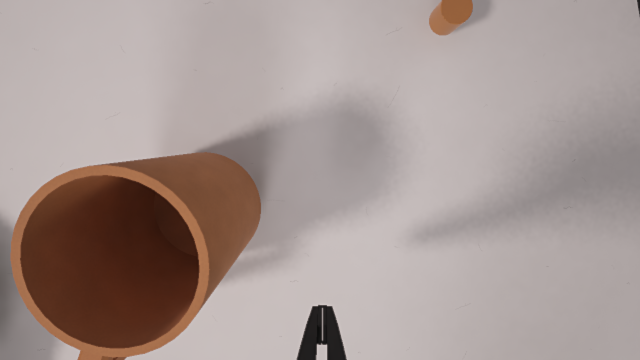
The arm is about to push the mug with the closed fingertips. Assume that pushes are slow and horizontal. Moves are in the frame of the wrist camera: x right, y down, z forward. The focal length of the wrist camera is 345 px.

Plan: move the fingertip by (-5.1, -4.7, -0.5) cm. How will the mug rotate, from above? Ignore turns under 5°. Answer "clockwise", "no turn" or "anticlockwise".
anticlockwise

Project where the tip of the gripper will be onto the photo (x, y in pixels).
(212, 217)
